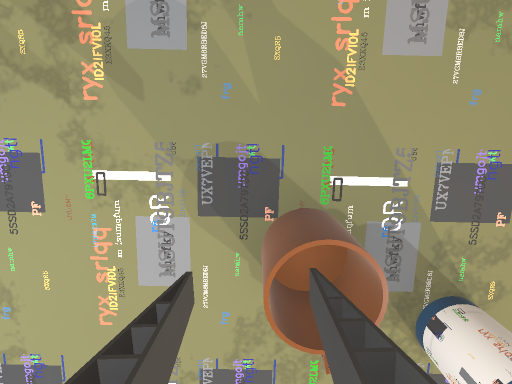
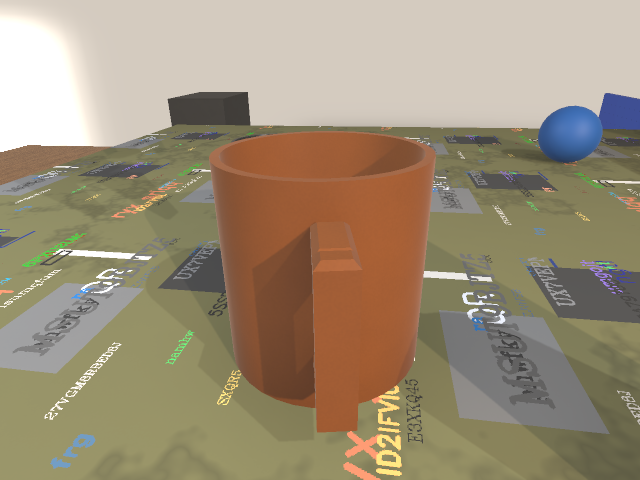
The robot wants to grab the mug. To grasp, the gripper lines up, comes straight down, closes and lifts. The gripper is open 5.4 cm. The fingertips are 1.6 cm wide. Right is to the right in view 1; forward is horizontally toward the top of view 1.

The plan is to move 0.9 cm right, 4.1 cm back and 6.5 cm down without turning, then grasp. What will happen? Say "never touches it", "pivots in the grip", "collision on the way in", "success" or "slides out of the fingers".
success
